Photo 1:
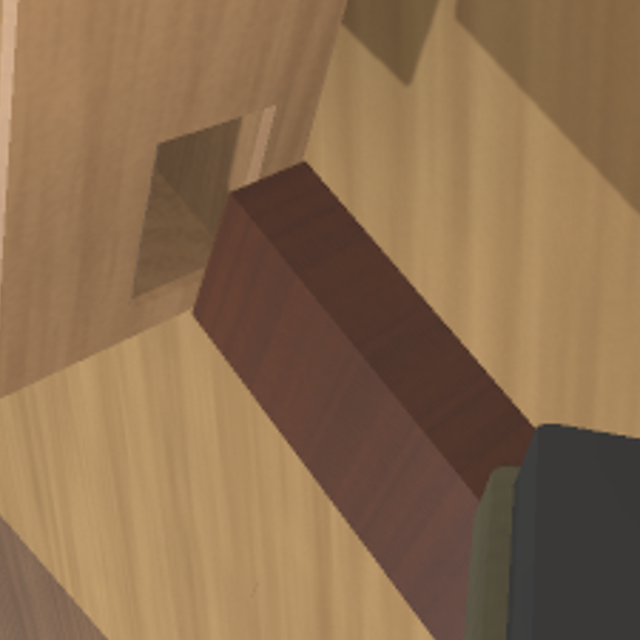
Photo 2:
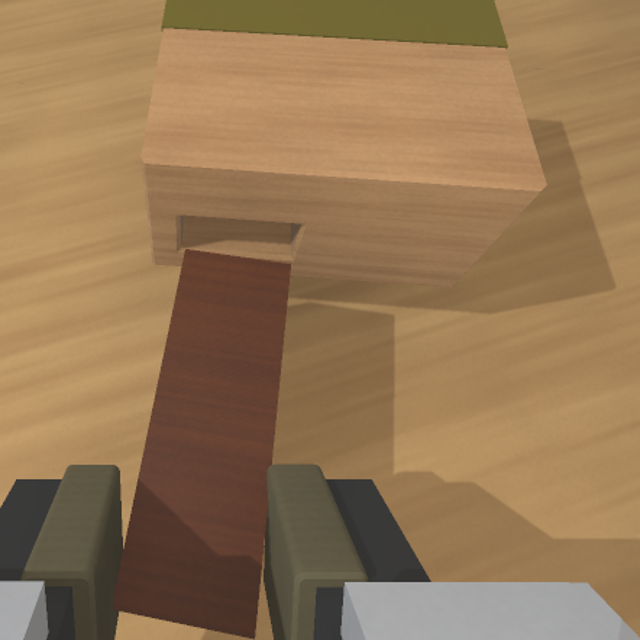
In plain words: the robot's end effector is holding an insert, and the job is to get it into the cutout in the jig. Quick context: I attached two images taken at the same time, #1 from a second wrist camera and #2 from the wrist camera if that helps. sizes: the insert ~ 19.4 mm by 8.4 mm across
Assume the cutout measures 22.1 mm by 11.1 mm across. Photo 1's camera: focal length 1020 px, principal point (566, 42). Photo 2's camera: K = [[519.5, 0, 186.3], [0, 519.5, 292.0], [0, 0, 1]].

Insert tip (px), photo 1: (247, 239)
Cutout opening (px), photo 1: (201, 210)
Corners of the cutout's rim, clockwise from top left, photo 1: (163, 147), (268, 112), (232, 261), (136, 304)
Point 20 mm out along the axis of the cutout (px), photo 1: (320, 354)
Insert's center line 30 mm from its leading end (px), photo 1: (440, 481)
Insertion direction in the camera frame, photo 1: [-0.69, -0.59, 0.41]
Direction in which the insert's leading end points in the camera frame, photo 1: [-0.68, -0.65, 0.35]
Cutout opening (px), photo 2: (237, 239)
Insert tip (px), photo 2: (236, 267)
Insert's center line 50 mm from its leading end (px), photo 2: (191, 561)
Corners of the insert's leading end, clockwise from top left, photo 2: (185, 248), (291, 263), (284, 285), (185, 271)
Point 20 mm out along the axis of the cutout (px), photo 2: (232, 335)
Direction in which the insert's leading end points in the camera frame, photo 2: [0.17, -0.88, 0.44]
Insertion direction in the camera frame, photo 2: [0.09, -0.88, 0.47]
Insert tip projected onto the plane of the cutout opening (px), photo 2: (237, 244)
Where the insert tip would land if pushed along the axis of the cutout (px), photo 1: (217, 203)
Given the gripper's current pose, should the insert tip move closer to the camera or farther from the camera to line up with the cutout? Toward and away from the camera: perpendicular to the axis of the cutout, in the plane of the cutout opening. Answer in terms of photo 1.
Closer
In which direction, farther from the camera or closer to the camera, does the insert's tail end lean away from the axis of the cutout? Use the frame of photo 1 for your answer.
Farther
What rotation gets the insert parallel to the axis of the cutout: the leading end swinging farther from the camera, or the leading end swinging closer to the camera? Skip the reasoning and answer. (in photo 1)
Farther
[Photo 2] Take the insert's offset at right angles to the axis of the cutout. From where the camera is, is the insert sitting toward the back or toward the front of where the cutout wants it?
back
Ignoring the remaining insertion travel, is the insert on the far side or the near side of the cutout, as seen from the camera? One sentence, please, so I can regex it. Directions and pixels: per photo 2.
It is on the far side.
